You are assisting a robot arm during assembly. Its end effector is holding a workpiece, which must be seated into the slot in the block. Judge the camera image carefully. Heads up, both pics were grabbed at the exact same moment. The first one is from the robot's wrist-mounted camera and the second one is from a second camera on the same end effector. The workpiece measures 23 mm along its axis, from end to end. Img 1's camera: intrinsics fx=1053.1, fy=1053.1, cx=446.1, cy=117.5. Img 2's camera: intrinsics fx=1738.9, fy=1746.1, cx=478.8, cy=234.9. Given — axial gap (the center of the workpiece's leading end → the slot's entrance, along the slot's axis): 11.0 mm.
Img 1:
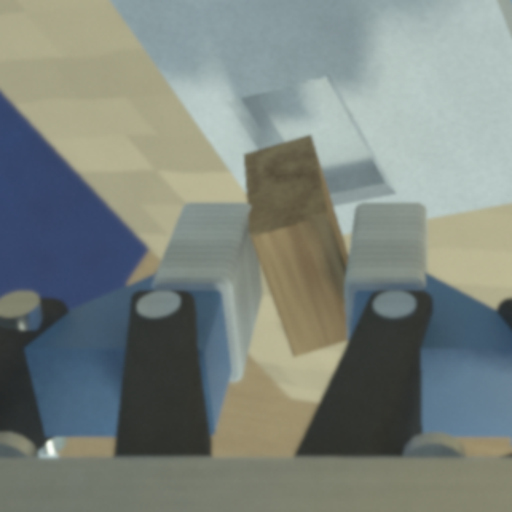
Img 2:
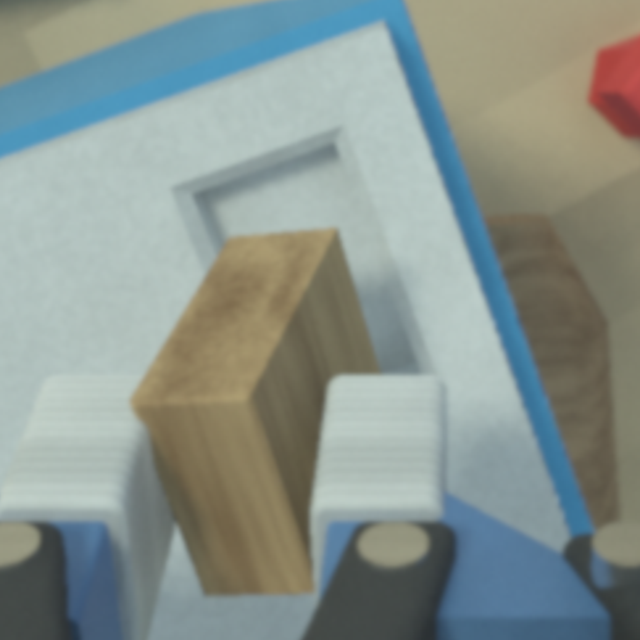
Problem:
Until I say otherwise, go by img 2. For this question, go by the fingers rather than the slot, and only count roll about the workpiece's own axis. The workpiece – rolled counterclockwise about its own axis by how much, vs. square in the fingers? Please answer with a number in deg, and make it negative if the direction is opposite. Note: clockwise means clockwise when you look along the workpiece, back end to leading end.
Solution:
+13

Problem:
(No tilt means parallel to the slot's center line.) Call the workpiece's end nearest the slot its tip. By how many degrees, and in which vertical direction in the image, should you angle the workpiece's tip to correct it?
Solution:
20° down

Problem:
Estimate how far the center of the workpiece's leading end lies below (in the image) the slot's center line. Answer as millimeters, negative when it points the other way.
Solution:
+1

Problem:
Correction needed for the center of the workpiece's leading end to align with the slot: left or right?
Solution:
left

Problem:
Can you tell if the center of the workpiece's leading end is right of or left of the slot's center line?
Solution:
right

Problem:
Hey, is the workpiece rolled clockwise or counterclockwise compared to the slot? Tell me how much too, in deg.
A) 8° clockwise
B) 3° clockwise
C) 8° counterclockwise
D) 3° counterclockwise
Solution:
A

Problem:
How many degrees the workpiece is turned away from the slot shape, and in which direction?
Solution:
8° clockwise
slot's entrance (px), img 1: [314, 148]
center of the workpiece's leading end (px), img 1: [296, 200]
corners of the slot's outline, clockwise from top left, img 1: [238, 104], [325, 84], [385, 189], [304, 205]
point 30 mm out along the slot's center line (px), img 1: [281, 311]
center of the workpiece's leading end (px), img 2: [314, 324]
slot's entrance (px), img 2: [307, 288]
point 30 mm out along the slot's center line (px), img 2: [291, 381]
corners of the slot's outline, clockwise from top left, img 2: [190, 196], [334, 144], [421, 377], [281, 427]
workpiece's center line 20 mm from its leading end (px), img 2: [240, 472]
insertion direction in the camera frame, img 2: [-0.06, -0.20, 0.98]
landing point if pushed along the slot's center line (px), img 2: [318, 294]
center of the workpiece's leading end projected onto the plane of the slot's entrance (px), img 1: [307, 145]

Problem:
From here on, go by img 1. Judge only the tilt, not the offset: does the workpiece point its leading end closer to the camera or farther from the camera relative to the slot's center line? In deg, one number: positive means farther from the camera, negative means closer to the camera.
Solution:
+23

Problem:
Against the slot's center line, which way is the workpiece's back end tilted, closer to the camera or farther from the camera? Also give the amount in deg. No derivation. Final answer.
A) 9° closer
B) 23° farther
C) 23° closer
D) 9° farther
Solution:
C

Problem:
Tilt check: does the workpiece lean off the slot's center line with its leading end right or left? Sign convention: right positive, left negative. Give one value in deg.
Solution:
-10

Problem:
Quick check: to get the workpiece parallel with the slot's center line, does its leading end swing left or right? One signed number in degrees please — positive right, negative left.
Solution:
+10
